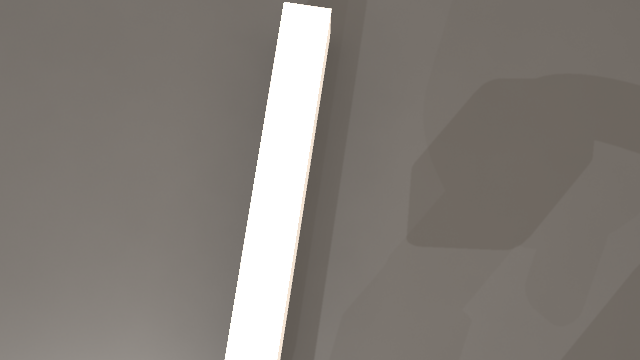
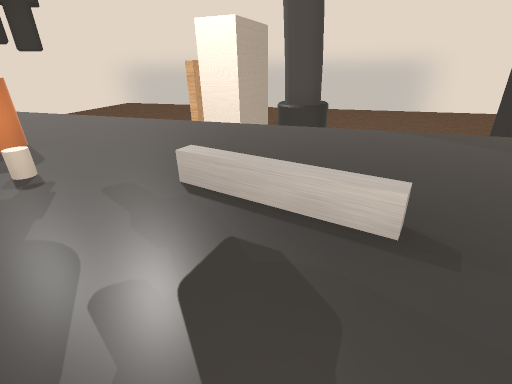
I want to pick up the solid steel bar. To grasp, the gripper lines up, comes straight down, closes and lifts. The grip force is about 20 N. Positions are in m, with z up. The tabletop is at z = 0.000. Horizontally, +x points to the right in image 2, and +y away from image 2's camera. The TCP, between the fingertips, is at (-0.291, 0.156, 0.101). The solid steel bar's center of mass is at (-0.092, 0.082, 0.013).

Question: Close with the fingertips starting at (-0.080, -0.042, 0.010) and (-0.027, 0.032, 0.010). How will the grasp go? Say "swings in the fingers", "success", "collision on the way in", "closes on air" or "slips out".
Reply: collision on the way in
